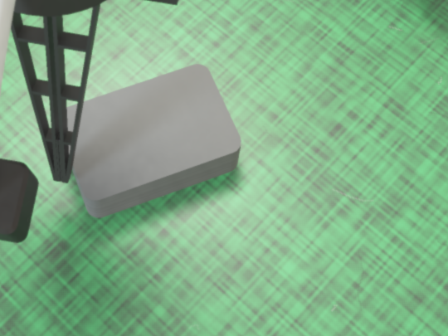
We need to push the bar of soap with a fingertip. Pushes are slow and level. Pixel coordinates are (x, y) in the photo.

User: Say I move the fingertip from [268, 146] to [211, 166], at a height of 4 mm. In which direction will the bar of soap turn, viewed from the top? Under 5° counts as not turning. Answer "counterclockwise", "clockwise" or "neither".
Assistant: clockwise
